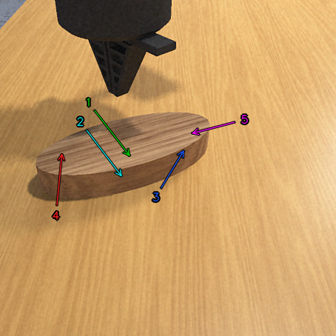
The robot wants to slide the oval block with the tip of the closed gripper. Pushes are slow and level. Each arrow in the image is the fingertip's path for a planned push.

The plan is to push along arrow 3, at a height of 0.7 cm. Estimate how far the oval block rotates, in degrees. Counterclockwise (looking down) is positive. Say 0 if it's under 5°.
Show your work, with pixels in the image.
The push goes from [161, 188] to [183, 151].
In the image, it goes mostly up.
The center of mass is at [127, 152].
The push's line passes right of the center of mass.
Pushing up, right of the center of mass, turns it counterclockwise.
Answer: 22
